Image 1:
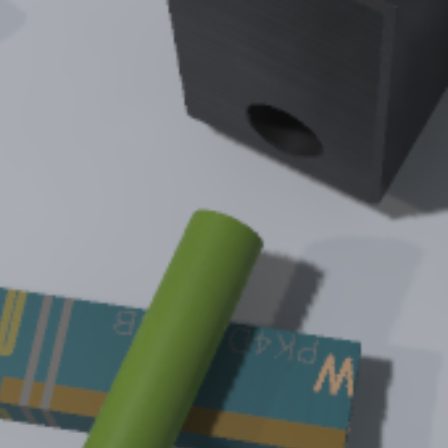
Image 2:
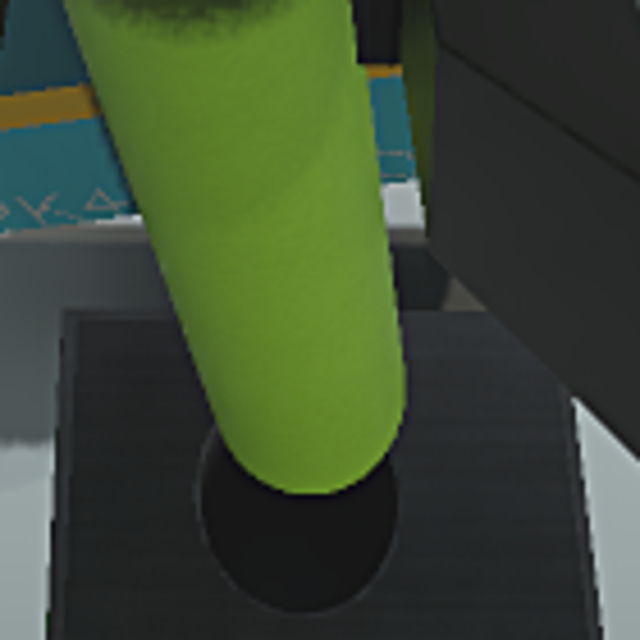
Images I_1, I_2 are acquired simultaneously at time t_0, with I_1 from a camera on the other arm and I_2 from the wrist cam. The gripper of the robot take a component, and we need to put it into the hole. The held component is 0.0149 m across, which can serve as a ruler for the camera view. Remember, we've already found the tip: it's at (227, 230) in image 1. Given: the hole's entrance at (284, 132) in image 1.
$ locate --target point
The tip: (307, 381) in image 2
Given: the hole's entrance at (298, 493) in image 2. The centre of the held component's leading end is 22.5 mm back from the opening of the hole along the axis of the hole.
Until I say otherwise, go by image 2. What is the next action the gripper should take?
Tilt the component's rear end 7° to the right, pivoting on its tip. Move the component 2 mm toward the bottom of the picture. Then slide it straight in.
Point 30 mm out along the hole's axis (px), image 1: (207, 258)
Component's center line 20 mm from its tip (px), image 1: (185, 321)
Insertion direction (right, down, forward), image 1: [0.49, -0.83, 0.27]
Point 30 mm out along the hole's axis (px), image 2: (313, 382)
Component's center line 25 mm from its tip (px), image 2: (279, 266)
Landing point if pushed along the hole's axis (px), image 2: (297, 464)
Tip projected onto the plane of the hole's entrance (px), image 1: (284, 137)
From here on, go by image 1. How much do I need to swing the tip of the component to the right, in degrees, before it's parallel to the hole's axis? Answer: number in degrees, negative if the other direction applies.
6
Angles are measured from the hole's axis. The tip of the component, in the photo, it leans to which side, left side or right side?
left
